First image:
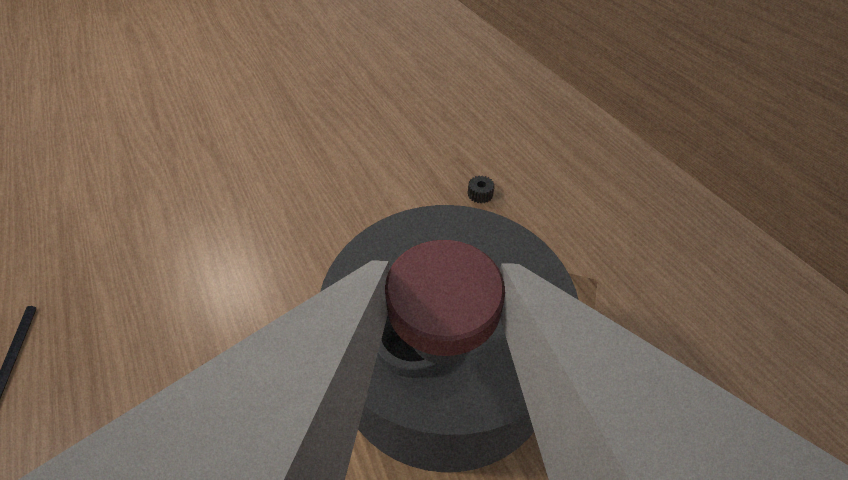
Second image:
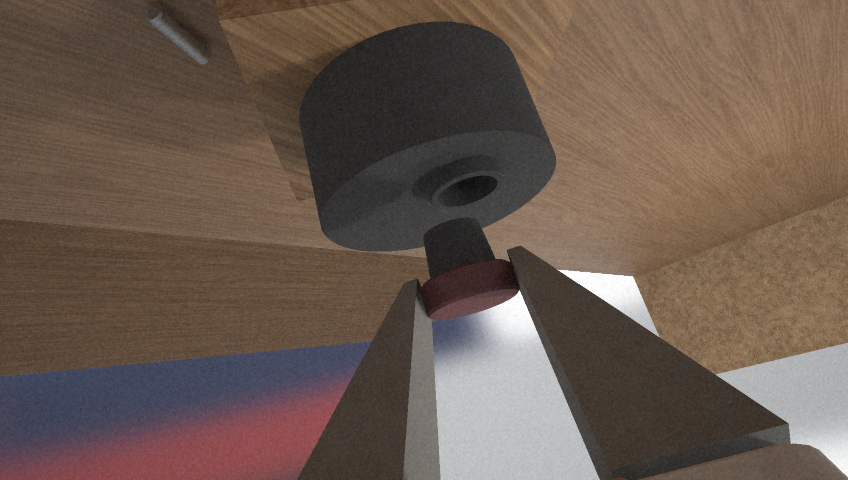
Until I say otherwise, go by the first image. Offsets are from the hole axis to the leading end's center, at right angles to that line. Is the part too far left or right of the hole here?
right

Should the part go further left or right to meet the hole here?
left

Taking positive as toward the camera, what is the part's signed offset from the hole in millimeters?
+11 mm

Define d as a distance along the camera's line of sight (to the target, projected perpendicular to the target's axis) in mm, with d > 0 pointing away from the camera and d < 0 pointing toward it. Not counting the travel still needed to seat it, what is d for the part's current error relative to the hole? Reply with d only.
-11
